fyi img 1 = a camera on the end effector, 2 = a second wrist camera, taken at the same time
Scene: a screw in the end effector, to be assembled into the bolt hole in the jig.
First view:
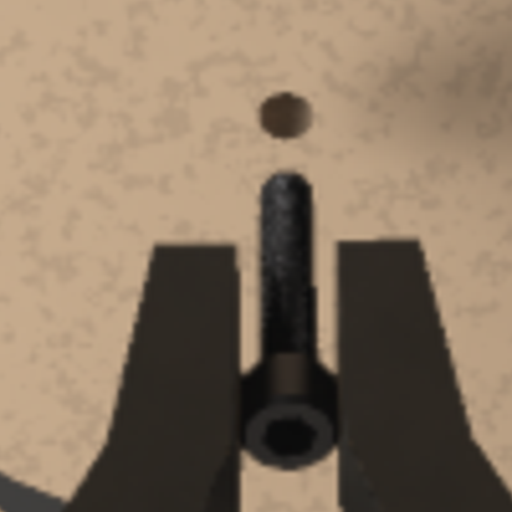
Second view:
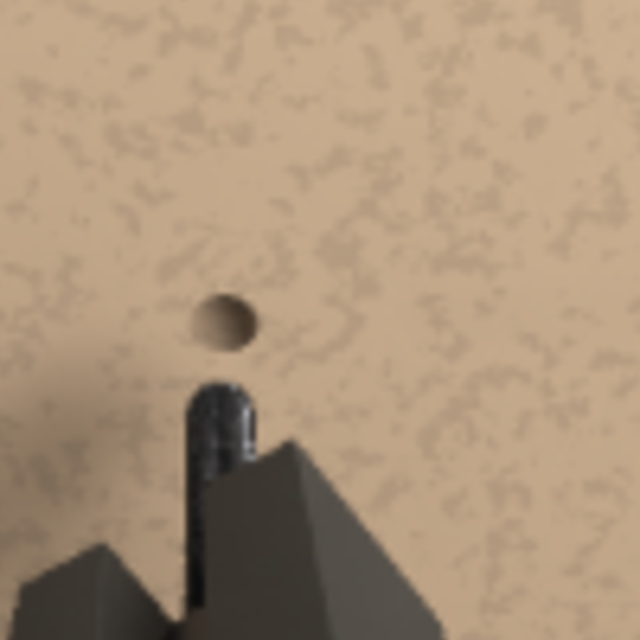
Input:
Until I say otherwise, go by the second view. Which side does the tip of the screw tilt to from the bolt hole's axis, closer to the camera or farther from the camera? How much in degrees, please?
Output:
0 deg
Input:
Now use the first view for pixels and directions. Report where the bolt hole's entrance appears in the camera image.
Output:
[285, 116]
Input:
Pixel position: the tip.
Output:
[286, 191]
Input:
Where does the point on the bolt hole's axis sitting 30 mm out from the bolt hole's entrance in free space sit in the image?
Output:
[283, 335]
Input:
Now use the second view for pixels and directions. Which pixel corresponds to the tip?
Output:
[220, 406]
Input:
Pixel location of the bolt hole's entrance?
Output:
[223, 324]
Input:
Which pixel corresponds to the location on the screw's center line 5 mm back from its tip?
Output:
[220, 450]
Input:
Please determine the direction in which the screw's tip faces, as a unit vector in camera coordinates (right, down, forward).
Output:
[-0.03, -0.39, 0.92]
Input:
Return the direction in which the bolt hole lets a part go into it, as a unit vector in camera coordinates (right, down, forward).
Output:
[-0.04, -0.40, 0.92]
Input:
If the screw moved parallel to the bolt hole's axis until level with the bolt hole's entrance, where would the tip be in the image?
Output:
[217, 318]
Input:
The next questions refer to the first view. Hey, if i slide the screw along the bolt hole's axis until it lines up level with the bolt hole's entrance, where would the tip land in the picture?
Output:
[287, 122]
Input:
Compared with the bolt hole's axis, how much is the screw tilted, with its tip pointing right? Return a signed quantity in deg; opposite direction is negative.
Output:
-1
